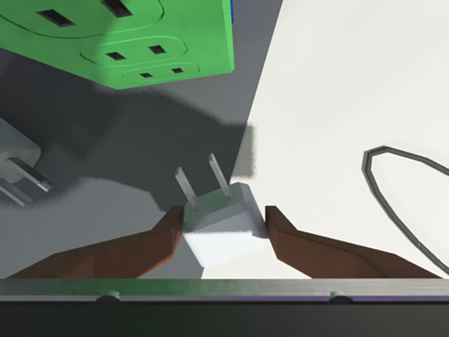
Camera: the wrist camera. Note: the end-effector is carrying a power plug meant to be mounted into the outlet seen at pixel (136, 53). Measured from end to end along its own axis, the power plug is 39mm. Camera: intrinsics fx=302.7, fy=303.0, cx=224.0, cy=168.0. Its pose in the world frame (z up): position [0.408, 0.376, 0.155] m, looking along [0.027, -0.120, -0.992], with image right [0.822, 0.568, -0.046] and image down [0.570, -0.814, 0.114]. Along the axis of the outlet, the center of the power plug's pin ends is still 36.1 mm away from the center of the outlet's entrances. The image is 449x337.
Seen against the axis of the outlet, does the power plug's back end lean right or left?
right
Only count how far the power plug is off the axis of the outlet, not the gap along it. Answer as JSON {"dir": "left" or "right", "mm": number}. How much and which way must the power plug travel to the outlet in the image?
{"dir": "left", "mm": 12.5}
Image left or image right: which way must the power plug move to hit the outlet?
Image left
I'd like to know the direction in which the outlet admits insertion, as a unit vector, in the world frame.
[-0.68, 0.74, 0.00]
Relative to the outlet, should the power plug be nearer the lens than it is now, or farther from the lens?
Nearer
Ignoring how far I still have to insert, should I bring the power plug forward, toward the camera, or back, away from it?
I should bring it forward.
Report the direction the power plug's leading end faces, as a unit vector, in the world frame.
[-0.80, 0.51, 0.33]
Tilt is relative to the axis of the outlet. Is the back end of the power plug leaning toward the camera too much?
No
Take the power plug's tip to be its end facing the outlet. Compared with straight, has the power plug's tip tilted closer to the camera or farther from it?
Closer to the camera.
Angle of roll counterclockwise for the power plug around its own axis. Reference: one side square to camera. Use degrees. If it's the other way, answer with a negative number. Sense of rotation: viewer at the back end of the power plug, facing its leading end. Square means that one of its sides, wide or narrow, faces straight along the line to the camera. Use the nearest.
12.2
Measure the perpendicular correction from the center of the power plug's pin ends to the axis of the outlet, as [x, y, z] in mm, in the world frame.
[-7.6, -7.0, 11.3]
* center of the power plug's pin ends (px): (193, 163)
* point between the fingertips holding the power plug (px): (224, 217)
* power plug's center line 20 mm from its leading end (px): (216, 208)
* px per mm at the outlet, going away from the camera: 1.0
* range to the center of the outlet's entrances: 10.1 cm
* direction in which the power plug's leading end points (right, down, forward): [-0.38, -0.83, -0.41]
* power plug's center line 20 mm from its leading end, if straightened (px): (202, 219)
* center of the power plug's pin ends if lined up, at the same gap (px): (156, 171)
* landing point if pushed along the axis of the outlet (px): (178, 57)
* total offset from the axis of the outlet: 15.3 mm
